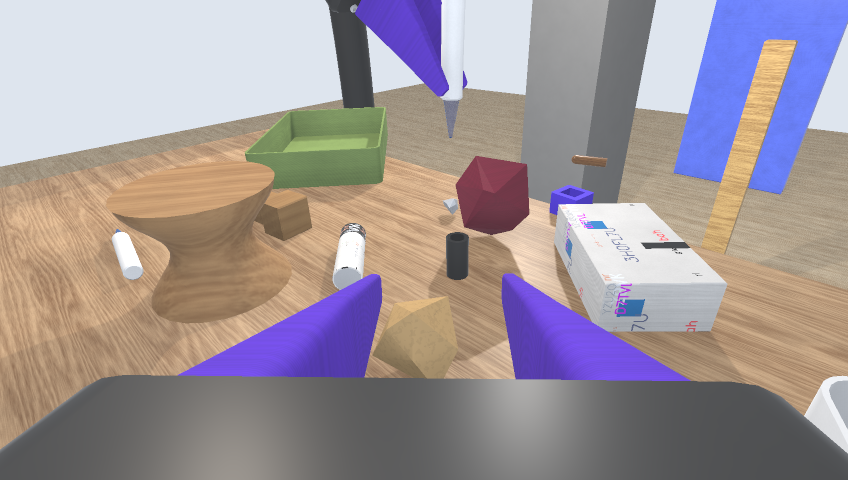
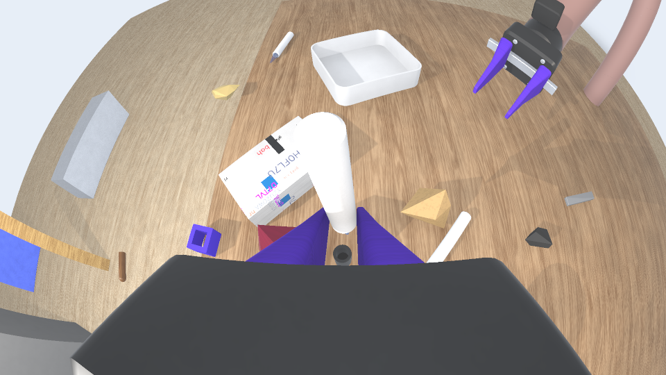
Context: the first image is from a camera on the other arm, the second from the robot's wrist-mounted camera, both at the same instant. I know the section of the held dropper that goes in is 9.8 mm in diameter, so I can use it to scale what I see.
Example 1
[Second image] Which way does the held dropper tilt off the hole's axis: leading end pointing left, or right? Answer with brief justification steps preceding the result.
Leading end at (347, 233)
50 mm back along its center line: (338, 201)
If it were straight, that would be at (345, 200)
The difference has a component of 7.2 px left
At about 2.48 px/mm, that's 7.2 / 2.48 = 2.9 mm
Its rear end leans asin(2.9 / 50) = 3° that way, so its leading end points right
=> Right
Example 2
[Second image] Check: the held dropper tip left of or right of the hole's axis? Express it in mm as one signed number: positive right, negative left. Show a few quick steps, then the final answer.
Leading end at (347, 233), hole at (342, 253)
Gap along the axis ≈ 72.6 mm
Pushed straight in, it lands at (348, 255)
Its miss has a component of 5.8 px right
Scale that way ≈ 1.16 px/mm
Offset = 5.8 / 1.16 = 5.0 mm
=> 5.0
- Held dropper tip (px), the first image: (450, 137)
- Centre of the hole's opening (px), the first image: (457, 237)
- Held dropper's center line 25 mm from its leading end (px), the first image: (451, 95)
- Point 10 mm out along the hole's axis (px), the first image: (457, 224)
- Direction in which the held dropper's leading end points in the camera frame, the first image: [0.00, 0.90, 0.43]
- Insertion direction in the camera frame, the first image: [0.04, 0.88, 0.48]
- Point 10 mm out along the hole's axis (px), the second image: (341, 251)
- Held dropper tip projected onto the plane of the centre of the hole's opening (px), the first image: (451, 239)
